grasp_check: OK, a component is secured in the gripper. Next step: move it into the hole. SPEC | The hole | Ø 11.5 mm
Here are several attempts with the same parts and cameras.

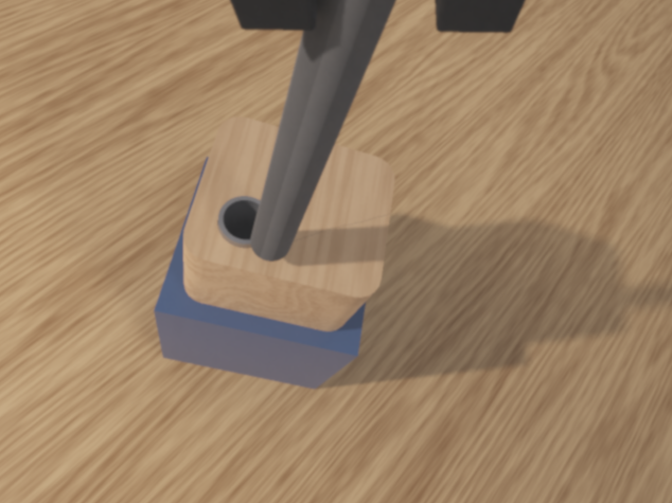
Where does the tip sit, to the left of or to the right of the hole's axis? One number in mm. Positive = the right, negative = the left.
7.6
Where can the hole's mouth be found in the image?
(245,219)
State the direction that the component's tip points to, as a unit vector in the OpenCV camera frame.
[-0.28, 0.41, 0.87]

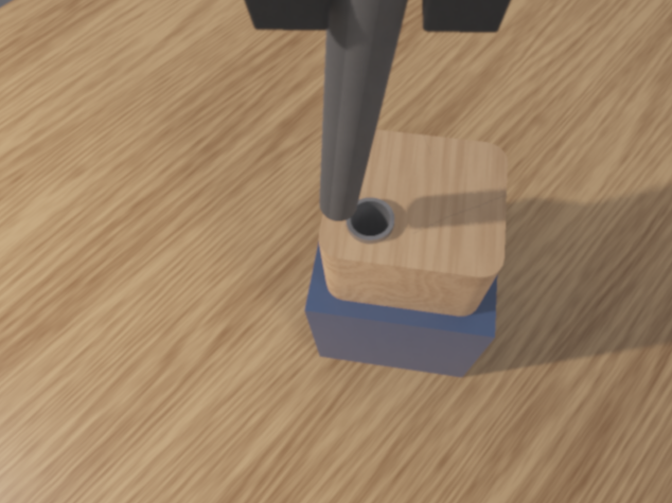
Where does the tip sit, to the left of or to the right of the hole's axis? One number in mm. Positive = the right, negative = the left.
-8.6
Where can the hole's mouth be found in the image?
(370,218)
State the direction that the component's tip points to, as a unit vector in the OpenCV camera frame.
[-0.09, 0.27, 0.96]

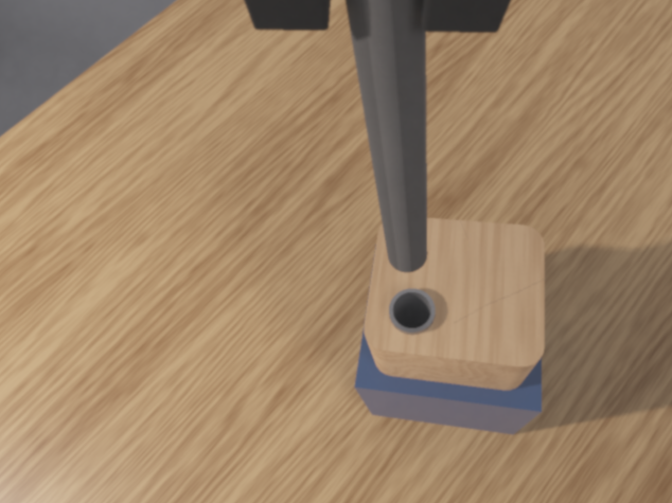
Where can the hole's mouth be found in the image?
(411,310)
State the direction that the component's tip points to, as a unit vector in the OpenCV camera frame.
[0.12, 0.44, 0.89]

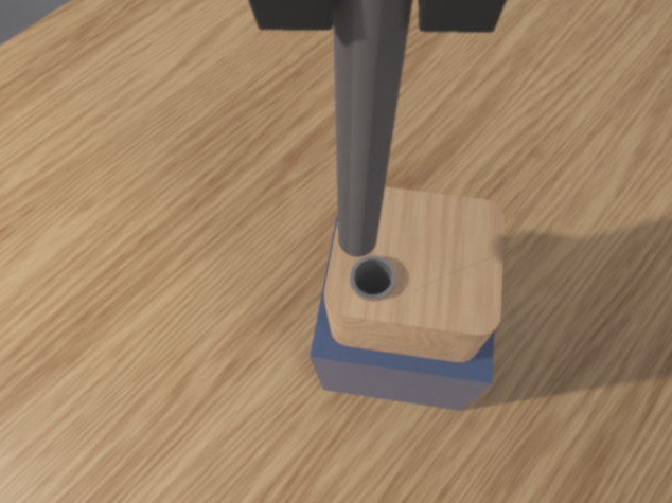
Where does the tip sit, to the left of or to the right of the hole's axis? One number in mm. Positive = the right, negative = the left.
-4.4
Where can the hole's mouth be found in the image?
(373,276)
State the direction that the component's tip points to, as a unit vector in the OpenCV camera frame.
[-0.03, 0.39, 0.92]

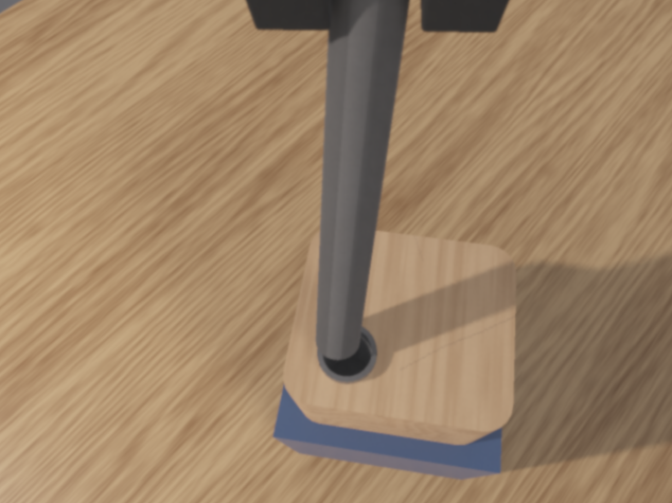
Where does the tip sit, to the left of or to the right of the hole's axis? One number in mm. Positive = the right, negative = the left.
-2.1
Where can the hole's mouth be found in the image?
(347,351)
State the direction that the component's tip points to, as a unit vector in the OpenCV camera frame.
[-0.08, 0.70, 0.71]

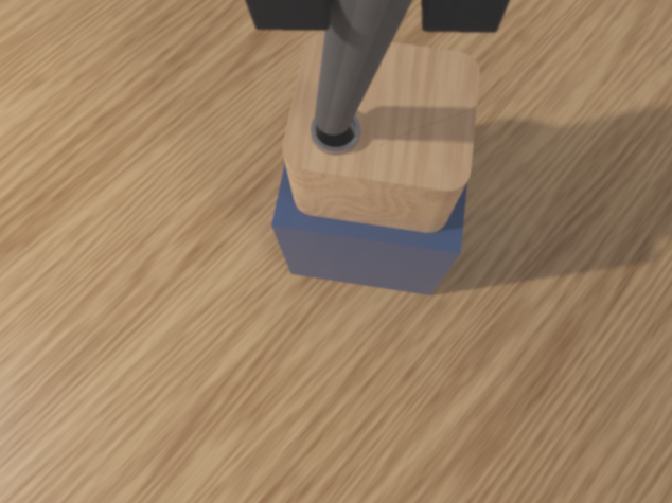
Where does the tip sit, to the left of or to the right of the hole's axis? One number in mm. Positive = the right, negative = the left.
-0.5
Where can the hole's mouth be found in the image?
(335,128)
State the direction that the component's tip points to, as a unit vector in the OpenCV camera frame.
[-0.11, -0.04, 0.99]

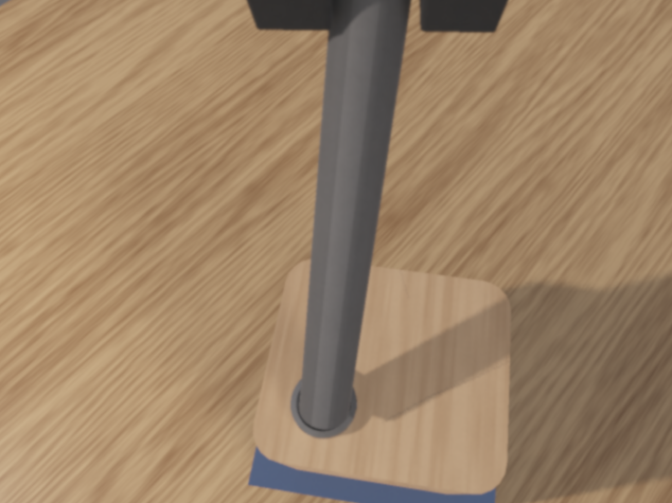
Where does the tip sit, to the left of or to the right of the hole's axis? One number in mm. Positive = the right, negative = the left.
0.4
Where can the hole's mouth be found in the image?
(323,402)
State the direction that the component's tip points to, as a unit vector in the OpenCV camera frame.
[-0.11, 0.84, 0.53]

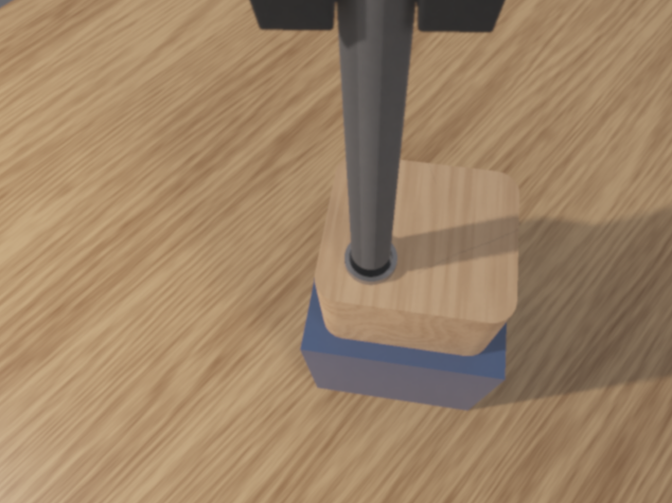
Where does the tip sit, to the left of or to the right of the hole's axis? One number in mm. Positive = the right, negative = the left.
0.0
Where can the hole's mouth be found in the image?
(370,257)
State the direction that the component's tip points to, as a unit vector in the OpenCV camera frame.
[0.01, 0.43, 0.90]
